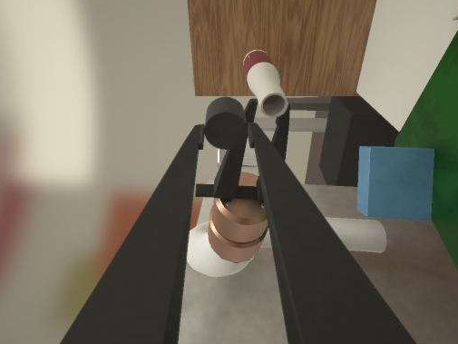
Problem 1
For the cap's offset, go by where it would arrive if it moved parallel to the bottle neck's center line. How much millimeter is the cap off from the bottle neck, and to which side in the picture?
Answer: 30.4 mm to the left
